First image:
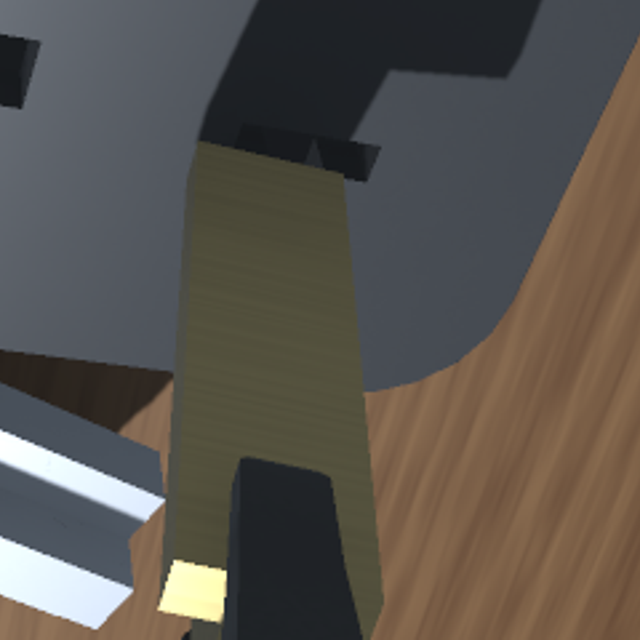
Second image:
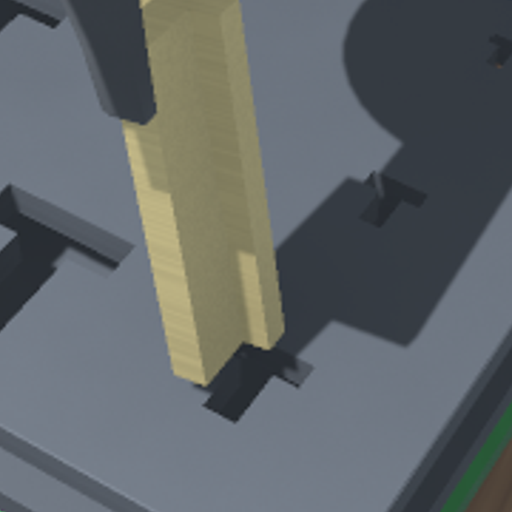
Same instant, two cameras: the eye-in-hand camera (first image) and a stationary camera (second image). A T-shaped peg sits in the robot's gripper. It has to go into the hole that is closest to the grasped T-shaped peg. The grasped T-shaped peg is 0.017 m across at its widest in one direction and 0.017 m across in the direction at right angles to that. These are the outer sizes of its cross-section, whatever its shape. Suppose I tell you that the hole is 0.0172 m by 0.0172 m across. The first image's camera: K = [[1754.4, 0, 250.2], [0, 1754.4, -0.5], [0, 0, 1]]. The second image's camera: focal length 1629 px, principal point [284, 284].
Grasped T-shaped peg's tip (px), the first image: [251, 219]
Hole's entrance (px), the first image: [290, 192]
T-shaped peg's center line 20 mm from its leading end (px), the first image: [251, 320]
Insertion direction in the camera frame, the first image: [-0.14, -0.52, 0.84]
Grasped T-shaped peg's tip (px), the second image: [217, 348]
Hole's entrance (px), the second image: [246, 379]
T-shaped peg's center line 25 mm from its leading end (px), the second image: [197, 237]
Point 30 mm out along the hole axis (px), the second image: [243, 269]
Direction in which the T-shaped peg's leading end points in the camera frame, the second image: [0.10, 0.74, 0.67]
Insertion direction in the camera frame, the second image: [0.00, 0.63, 0.78]
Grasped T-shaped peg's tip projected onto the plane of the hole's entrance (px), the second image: [217, 367]
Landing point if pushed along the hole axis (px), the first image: [244, 189]

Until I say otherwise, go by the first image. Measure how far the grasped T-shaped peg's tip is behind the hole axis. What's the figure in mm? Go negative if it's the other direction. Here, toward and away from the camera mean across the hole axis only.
-2

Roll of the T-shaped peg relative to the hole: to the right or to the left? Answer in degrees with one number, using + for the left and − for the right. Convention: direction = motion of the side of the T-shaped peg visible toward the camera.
2

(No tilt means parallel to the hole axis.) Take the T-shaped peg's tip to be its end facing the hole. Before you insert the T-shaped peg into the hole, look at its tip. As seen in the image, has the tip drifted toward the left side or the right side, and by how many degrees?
The right side, 6 degrees

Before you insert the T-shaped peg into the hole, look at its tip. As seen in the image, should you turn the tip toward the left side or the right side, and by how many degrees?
The left side, 6 degrees

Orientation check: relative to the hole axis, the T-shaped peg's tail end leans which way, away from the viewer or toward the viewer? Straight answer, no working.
Toward

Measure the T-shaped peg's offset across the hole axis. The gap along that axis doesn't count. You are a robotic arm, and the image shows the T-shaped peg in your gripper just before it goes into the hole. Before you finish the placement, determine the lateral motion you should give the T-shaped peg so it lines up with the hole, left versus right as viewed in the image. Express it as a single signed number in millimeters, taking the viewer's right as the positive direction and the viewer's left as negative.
+5 mm

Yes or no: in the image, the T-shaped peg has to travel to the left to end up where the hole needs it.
No
